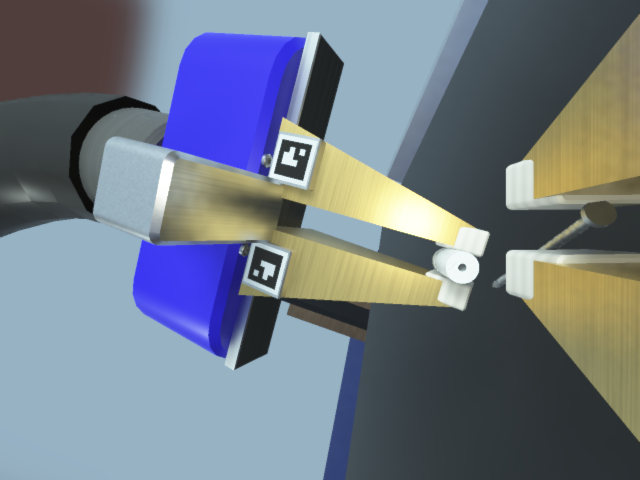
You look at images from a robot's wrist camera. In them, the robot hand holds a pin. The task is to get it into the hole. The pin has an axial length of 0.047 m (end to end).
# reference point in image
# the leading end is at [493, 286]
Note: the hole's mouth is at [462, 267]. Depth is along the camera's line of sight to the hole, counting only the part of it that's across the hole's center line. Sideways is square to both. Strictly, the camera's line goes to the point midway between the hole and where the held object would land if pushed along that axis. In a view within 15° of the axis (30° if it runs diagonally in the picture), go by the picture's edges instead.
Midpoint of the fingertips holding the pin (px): [548, 229]
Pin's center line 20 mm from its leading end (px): [522, 266]
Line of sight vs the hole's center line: 15 degrees
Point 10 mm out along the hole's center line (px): [472, 271]
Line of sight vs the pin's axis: 22 degrees
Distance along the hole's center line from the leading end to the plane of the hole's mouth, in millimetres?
Unclear when looking along the axis: probably 0 to 11 mm. A look from the side would help.
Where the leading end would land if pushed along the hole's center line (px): [488, 285]
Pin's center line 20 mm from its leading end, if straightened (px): [525, 302]
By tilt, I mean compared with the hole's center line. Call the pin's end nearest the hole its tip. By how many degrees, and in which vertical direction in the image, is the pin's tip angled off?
20° down
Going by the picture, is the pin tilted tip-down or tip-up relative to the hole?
tip-down
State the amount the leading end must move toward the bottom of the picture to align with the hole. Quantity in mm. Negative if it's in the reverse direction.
-1.5
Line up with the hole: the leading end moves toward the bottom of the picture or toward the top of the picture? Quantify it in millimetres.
1.5 mm up
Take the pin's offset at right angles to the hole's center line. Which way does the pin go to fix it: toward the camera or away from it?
Toward the camera, 8.4 mm.
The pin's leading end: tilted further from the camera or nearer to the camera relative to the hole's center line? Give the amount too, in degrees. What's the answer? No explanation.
9 degrees further
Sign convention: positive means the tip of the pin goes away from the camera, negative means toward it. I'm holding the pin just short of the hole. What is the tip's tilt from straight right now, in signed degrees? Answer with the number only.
9
